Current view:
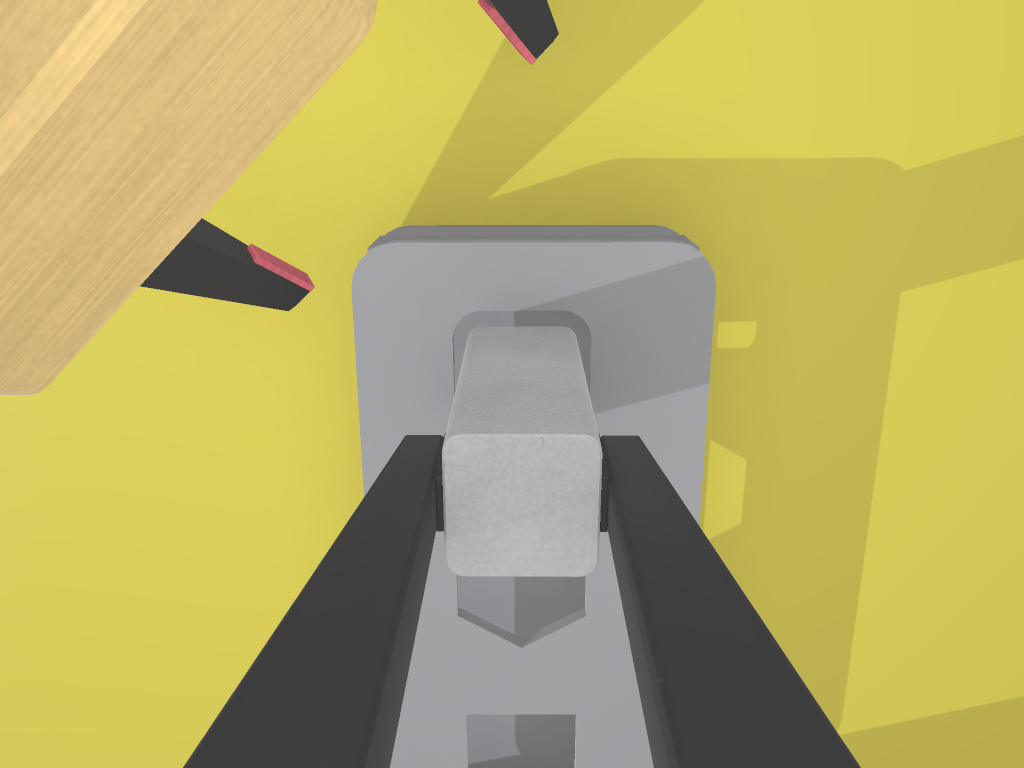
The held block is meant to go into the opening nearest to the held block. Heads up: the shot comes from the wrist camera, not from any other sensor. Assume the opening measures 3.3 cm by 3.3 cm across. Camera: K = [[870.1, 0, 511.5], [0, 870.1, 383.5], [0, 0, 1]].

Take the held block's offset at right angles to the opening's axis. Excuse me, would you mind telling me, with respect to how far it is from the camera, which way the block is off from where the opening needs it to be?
Too near the camera

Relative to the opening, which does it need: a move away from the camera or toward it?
away

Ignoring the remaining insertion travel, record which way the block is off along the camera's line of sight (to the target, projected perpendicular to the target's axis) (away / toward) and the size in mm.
Toward, 1.1 mm
